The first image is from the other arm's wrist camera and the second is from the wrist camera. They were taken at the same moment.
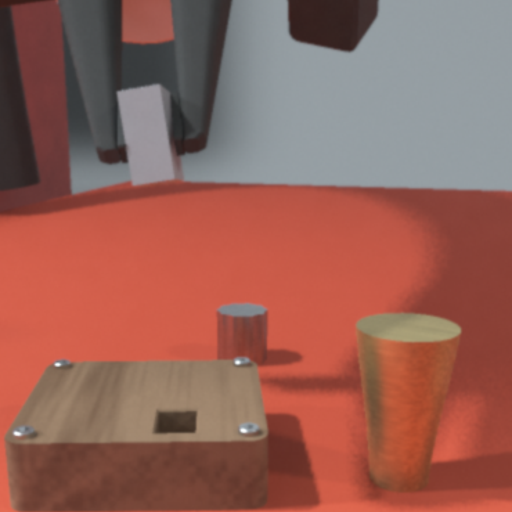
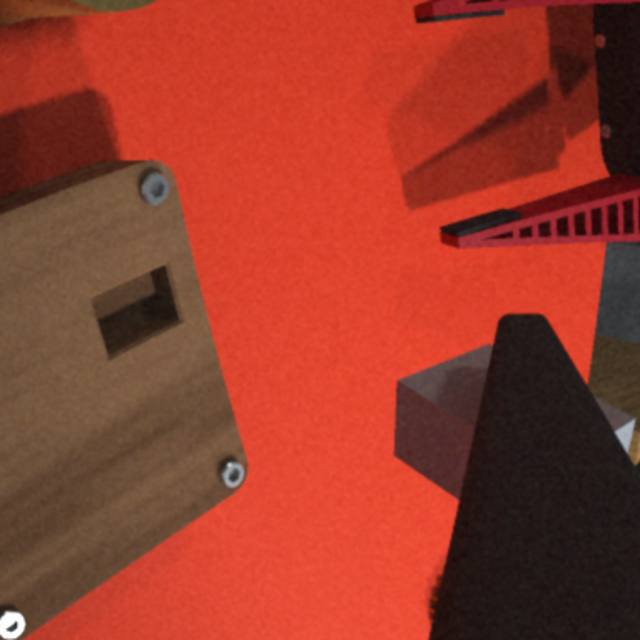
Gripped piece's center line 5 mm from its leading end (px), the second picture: (469, 414)
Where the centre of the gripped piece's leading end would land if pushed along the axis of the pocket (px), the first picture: (166, 426)
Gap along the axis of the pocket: 70.7 mm
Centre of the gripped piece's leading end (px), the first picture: (159, 183)
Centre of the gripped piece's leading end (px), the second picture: (442, 398)
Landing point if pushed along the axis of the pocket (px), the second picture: (160, 314)
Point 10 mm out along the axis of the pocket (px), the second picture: (164, 318)
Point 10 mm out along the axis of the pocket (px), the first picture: (175, 389)
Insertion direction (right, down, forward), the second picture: [-0.80, -0.21, 0.56]
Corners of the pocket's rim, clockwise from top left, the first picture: (158, 409), (197, 409), (195, 432), (154, 432)
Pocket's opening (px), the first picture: (176, 420)
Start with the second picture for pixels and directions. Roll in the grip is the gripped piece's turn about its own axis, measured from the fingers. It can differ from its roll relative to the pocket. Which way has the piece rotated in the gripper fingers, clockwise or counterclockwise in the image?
Clockwise
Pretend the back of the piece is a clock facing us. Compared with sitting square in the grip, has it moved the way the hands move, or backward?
It has moved the way the hands move, 6°.
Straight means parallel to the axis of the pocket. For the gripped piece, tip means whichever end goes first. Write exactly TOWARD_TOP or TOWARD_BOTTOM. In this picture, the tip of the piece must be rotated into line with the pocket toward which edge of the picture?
TOWARD_BOTTOM
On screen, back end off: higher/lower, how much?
Lower, 11°
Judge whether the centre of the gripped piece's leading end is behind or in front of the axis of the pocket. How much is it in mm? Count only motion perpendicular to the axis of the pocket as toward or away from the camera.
Behind, 5.2 mm
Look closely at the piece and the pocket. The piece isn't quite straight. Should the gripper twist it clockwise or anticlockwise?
anticlockwise
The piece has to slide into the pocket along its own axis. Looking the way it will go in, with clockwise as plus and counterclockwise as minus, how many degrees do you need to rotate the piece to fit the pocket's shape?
-6°
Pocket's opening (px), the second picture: (138, 310)
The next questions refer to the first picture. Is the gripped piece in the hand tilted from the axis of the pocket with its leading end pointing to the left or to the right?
Right
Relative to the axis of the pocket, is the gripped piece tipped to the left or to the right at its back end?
Left
